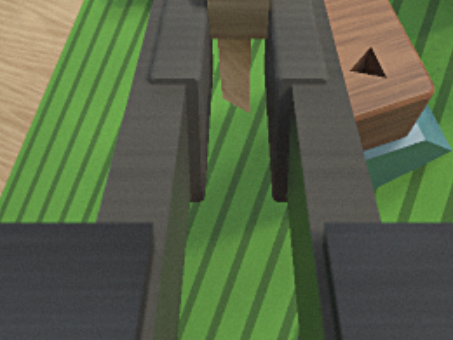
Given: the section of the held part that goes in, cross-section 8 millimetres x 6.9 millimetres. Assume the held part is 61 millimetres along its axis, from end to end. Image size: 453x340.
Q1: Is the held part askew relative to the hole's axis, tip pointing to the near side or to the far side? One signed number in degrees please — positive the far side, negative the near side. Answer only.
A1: 1
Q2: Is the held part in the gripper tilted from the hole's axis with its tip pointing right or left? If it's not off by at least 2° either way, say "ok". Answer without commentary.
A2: ok
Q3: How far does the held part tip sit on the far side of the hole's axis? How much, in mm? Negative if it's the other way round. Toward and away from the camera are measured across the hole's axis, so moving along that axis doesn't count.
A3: -18
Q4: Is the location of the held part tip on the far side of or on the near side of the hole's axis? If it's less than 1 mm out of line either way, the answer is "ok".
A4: near side
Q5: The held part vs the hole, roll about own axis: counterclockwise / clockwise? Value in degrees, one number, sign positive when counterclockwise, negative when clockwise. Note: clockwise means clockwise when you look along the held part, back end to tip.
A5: -18
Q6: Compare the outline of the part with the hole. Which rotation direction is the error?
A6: Clockwise
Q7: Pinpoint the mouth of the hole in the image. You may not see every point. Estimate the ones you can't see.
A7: (369, 64)
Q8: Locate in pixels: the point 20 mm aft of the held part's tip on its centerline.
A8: (239, 64)
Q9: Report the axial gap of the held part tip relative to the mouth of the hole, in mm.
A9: 1
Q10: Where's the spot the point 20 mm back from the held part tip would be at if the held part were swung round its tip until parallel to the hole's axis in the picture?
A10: (240, 62)
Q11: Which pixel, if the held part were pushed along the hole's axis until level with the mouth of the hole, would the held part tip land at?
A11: (240, 100)
